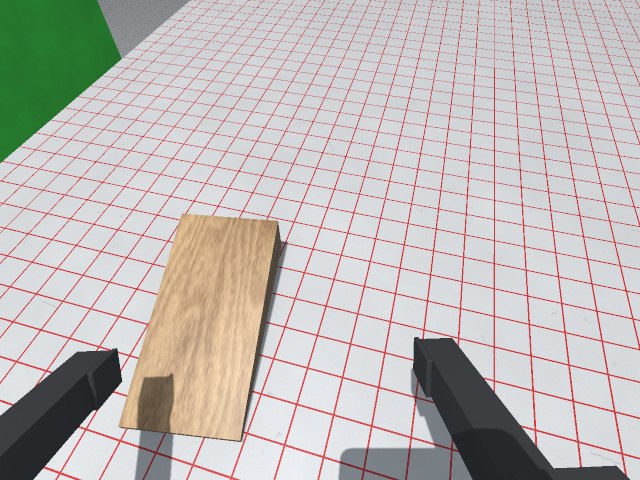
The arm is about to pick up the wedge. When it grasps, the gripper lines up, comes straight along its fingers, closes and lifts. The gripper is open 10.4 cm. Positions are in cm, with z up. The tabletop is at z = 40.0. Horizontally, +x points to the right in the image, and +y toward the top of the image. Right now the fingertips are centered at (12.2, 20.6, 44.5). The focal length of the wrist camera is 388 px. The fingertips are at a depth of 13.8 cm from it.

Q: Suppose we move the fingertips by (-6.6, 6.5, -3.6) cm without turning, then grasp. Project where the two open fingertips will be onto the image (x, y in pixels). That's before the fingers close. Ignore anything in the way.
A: (63, 268) and (260, 262)

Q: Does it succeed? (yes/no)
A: no

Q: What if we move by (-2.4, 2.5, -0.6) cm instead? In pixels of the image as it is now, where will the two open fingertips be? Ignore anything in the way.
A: (87, 310) and (343, 301)
